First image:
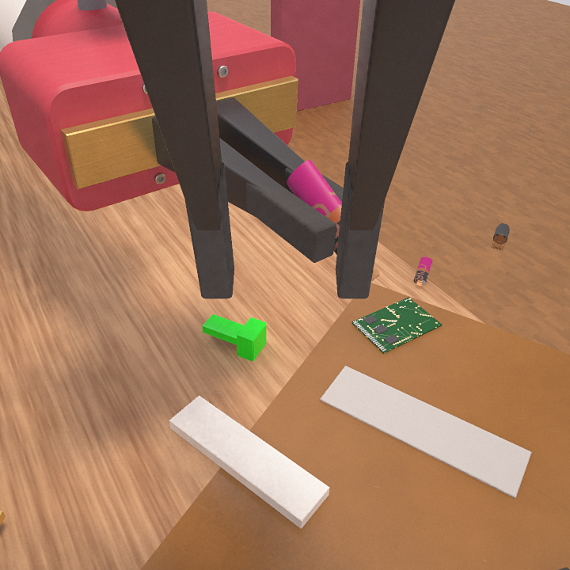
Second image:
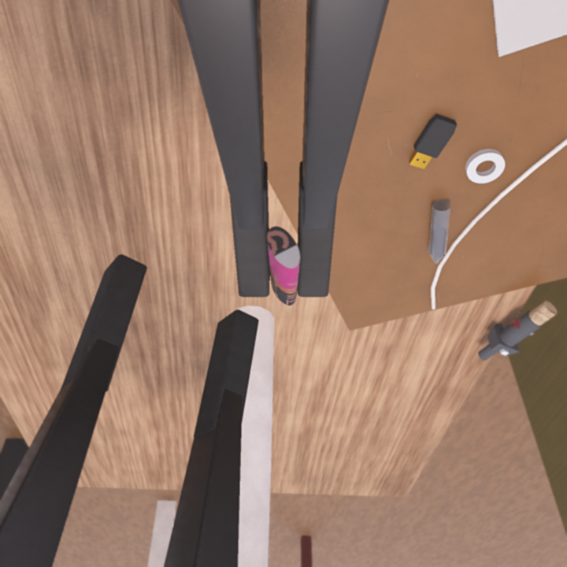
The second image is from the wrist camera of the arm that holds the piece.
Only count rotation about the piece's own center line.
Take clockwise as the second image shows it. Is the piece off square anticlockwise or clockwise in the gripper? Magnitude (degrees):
anticlockwise, 28 degrees
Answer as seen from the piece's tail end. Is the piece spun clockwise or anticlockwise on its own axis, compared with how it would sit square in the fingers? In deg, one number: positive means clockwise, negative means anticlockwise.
-28
